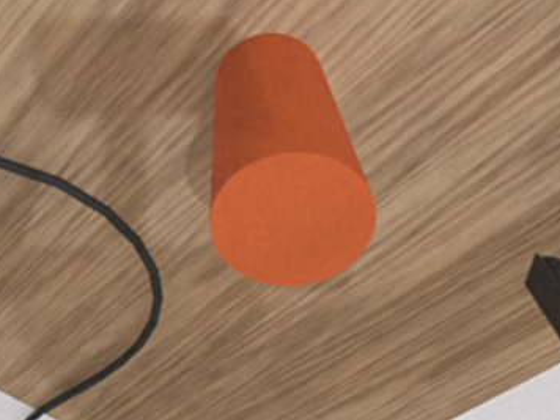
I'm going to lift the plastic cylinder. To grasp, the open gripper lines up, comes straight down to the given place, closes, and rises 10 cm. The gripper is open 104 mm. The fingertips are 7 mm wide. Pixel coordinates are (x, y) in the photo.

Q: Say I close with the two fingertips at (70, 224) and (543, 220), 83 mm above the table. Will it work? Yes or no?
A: No
